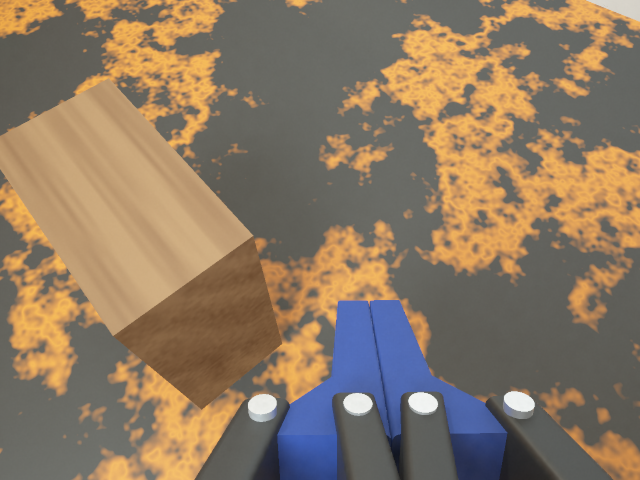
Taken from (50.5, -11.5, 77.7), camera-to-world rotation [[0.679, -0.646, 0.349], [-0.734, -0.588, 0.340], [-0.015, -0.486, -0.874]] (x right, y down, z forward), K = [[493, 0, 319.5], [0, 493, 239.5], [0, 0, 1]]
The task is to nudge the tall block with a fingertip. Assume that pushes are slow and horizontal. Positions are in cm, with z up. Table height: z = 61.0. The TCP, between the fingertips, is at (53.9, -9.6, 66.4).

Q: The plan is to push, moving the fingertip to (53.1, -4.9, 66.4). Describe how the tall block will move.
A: It slides, and turns counterclockwise by about 10° (seen from above).
